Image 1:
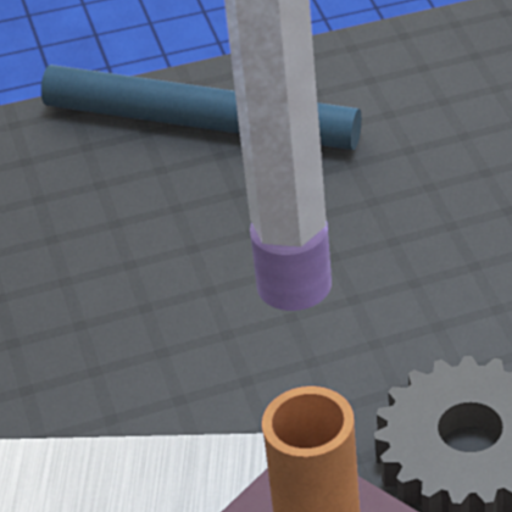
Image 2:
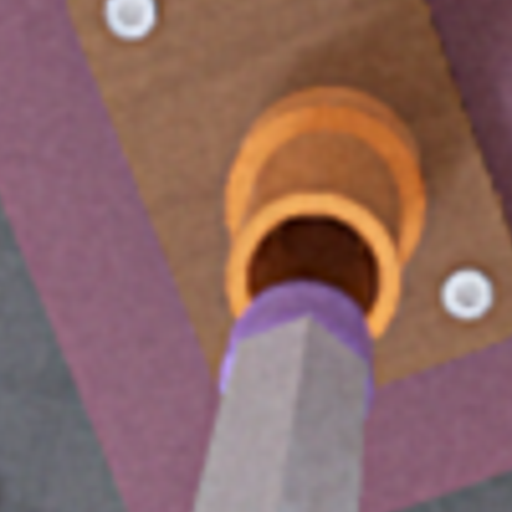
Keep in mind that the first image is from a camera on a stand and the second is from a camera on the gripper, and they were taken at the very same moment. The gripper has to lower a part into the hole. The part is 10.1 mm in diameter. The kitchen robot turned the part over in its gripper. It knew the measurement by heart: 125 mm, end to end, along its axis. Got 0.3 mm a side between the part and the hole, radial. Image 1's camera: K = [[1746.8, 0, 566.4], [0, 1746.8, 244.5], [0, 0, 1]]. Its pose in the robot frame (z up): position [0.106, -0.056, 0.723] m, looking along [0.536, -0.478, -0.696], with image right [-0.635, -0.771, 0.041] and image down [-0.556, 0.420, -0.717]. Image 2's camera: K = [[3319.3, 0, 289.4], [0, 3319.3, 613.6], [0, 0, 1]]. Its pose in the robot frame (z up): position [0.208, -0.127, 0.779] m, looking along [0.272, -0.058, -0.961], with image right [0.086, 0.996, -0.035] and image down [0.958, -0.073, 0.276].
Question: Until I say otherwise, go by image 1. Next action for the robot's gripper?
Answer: It's lined up and straight, so push it straight in.
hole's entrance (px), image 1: [308, 420]
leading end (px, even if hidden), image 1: [294, 289]
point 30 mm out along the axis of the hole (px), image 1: [294, 276]
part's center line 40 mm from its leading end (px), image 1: [272, 54]
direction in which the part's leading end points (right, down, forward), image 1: [-0.04, 0.72, 0.69]
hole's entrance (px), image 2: [313, 279]
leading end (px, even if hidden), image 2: [302, 351]
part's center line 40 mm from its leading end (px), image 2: [280, 491]
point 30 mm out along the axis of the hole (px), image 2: [301, 357]
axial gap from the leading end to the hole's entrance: 27 mm
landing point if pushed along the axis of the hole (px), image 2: [314, 280]
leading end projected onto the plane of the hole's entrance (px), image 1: [307, 420]
